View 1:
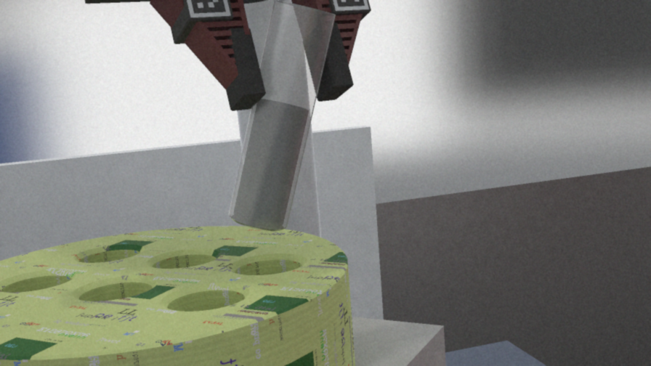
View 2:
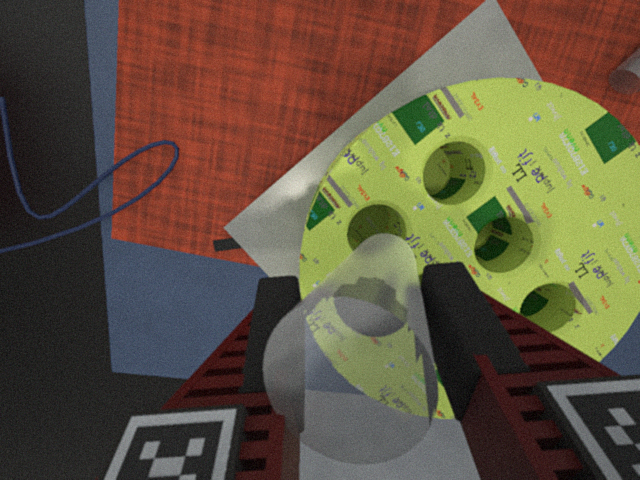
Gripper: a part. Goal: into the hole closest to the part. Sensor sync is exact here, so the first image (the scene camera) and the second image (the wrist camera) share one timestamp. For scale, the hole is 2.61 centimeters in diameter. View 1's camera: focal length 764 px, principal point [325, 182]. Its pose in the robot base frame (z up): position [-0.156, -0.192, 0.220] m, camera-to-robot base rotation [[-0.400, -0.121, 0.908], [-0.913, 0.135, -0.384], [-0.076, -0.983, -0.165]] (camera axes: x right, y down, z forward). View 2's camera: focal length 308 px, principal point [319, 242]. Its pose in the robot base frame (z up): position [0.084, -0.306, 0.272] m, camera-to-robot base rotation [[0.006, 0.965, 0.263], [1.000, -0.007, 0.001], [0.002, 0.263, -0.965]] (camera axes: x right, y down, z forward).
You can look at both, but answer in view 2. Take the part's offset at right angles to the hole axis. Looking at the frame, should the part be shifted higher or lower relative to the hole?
Higher

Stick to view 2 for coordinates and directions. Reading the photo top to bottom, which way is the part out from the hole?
Toward the bottom

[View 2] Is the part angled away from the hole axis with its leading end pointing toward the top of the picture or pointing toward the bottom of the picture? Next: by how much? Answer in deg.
7.5° down

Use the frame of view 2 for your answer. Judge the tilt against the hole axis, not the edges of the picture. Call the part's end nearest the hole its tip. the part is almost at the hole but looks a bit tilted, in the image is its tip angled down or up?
its tip is angled down.

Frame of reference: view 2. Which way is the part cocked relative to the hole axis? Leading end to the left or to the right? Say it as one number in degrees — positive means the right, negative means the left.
15.5

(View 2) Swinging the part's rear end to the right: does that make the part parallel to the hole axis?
yes
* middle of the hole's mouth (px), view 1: [267, 263]
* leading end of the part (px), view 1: [257, 222]
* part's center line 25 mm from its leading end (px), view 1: [271, 160]
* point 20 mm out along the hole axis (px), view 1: [263, 213]
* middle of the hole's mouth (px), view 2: [377, 234]
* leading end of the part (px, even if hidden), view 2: [384, 262]
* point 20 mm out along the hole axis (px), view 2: [387, 247]
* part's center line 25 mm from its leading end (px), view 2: [379, 277]
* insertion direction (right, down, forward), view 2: [0.00, -0.26, 0.96]
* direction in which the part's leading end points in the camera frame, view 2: [0.27, -0.13, 0.96]
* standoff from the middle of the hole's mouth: 15 mm
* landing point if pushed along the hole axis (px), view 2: [377, 251]
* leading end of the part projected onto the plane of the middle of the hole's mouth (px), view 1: [261, 259]

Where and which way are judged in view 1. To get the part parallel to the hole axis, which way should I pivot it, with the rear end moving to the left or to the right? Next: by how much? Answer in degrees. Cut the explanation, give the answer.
17.2° left

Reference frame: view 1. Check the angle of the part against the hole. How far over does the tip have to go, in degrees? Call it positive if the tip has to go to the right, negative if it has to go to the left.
+17.2°

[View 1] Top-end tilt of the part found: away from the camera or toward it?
The top end is tilted 2.7° toward the camera.
